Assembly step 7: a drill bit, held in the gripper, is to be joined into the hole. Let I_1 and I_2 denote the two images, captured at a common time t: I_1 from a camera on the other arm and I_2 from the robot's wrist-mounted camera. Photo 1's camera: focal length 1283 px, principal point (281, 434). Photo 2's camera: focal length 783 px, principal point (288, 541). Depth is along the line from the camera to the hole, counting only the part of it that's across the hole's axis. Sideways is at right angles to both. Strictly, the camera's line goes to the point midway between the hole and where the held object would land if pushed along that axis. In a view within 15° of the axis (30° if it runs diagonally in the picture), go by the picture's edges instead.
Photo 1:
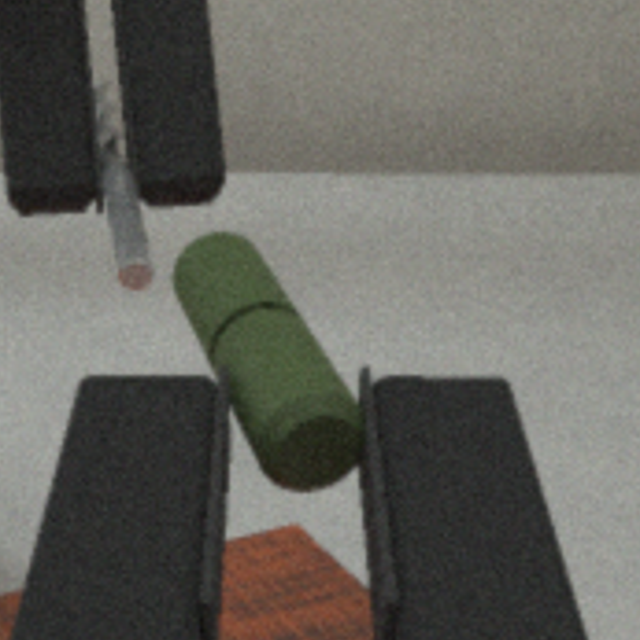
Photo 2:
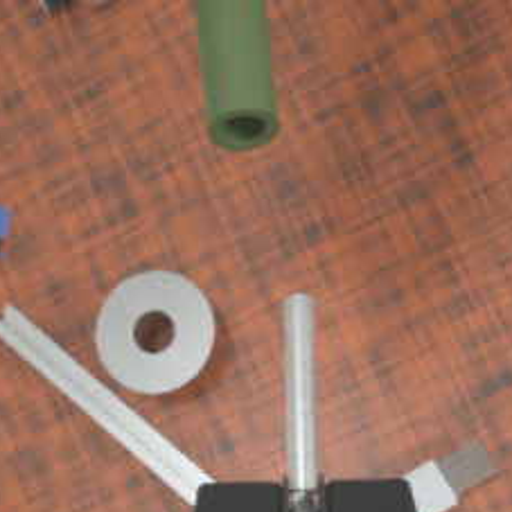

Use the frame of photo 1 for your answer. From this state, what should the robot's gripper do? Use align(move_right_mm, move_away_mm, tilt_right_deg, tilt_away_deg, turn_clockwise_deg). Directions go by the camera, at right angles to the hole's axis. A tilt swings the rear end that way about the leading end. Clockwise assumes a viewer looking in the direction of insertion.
align(8.3, -6.2, -6, 1, 0)
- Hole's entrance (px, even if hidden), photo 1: (218, 275)
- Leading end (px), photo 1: (136, 276)
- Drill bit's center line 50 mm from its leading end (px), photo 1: (106, 122)
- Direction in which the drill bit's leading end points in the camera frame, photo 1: [0.18, 0.57, -0.80]
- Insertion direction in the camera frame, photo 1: [0.27, 0.51, -0.82]
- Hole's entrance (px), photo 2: (243, 130)
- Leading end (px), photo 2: (299, 298)
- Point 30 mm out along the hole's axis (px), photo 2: (267, 345)
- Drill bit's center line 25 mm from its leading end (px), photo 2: (302, 465)
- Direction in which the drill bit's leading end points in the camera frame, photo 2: [-0.02, -0.99, 0.11]
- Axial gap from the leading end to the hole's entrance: 21 mm
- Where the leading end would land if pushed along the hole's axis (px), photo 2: (283, 160)
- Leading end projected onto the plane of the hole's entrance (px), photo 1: (171, 354)
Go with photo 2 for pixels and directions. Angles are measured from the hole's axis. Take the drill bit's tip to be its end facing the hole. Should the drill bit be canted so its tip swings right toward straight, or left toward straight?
Left
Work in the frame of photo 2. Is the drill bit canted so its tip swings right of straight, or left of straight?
Right
